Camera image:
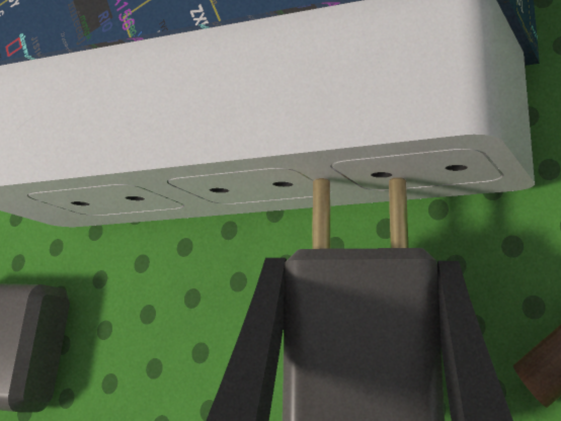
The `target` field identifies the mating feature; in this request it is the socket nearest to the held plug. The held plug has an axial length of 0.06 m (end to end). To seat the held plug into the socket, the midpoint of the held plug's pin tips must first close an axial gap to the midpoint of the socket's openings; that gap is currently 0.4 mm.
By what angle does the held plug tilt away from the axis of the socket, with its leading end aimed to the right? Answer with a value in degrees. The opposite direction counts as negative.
-1
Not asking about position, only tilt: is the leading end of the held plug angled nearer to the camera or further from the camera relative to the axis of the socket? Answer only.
nearer
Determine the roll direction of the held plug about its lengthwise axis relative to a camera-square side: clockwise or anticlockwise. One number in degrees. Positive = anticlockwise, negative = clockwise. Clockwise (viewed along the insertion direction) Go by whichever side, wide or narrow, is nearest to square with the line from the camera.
0
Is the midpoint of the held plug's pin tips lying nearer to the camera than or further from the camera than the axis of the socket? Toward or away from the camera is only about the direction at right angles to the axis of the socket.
further
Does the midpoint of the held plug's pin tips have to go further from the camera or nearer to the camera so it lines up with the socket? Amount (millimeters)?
nearer, 5.8 mm
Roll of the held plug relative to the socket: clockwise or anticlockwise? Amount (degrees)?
clockwise, 21°
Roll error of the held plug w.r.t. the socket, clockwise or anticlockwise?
clockwise
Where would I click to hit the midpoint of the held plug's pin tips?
(359, 179)
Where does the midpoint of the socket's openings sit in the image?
(418, 171)
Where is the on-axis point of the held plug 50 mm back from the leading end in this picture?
(362, 395)
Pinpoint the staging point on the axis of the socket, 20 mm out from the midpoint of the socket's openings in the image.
(420, 254)
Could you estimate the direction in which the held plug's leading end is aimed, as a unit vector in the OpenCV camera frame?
[0.00, -0.93, 0.36]
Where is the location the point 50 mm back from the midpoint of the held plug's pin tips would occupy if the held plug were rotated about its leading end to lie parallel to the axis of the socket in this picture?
(358, 395)
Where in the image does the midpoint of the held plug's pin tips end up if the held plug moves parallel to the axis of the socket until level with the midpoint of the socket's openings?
(359, 177)
